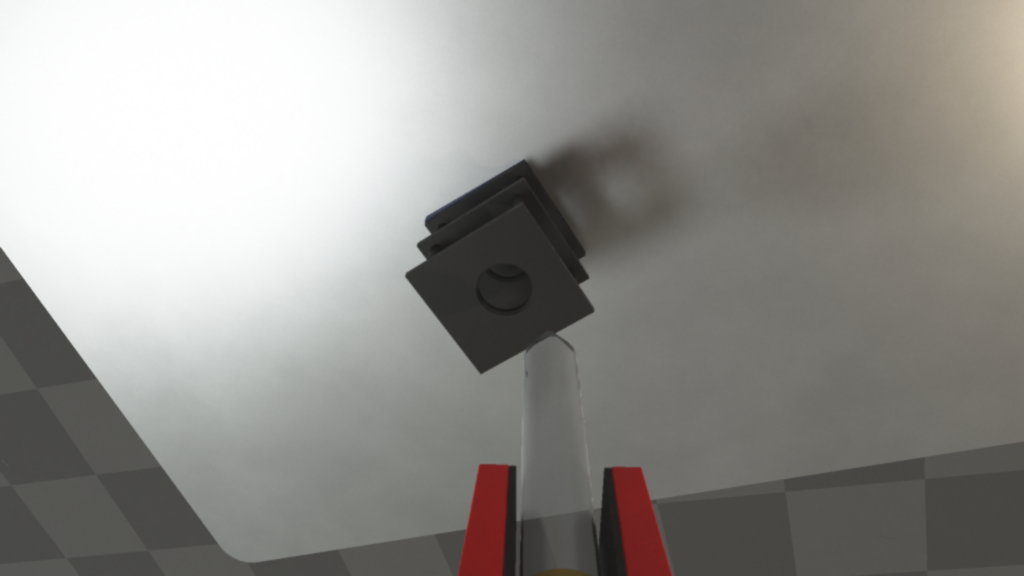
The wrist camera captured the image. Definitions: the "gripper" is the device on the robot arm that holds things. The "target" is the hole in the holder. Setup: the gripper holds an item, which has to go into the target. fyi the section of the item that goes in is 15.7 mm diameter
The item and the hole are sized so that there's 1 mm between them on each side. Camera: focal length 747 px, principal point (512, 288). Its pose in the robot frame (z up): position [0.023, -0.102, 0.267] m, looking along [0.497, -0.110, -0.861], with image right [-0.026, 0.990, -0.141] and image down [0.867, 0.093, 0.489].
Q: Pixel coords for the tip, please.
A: (549, 336)

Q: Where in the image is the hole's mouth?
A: (505, 289)

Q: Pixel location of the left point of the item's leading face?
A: (542, 336)

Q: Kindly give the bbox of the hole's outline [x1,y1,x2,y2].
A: [478, 265, 531, 313]

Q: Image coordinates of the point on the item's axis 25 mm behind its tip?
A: (551, 380)

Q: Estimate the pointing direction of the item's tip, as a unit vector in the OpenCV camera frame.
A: [0.02, -0.43, 0.90]

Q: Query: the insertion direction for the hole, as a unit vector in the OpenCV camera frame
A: [0.03, -0.43, 0.90]

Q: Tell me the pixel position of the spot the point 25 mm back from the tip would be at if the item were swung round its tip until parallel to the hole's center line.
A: (550, 380)

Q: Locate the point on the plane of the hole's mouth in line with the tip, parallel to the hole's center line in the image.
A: (547, 304)

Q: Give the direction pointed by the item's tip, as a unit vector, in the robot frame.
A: [0.08, -0.12, -0.99]

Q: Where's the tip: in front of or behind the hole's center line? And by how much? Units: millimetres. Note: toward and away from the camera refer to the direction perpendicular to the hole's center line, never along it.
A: 5 mm behind

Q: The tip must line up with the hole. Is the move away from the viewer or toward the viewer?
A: toward

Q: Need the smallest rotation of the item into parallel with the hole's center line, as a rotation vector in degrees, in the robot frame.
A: [0, 0, 0]

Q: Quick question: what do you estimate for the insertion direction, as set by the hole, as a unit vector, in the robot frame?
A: [0.08, -0.11, -0.99]

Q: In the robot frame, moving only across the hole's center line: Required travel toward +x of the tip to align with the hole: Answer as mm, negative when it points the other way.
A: -5
